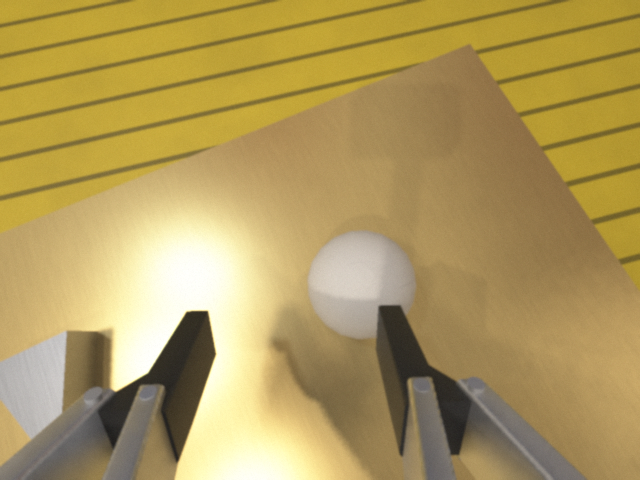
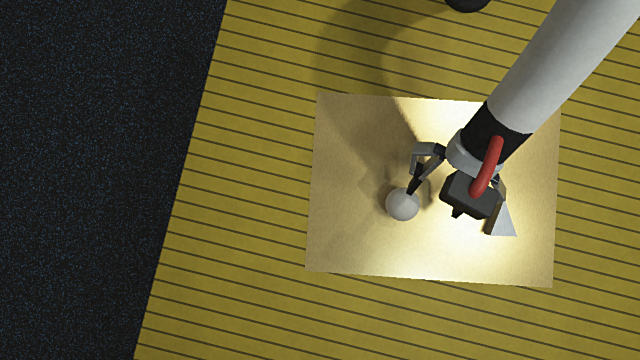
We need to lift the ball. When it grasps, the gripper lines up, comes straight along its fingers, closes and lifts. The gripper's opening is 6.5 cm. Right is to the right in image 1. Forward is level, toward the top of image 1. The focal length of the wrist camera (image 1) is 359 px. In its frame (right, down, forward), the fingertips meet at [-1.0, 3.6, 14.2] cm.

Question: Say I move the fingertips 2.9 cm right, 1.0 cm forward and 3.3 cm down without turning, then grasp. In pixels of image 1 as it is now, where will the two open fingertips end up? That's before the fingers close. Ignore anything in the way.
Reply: [292, 312] and [424, 308]

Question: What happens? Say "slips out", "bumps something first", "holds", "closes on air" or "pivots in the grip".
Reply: holds

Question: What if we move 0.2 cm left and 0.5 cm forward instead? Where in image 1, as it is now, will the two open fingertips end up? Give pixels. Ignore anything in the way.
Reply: [208, 319] and [370, 315]

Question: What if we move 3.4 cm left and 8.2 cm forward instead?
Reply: [152, 145] and [295, 142]

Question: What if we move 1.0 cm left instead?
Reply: [187, 333] and [351, 328]
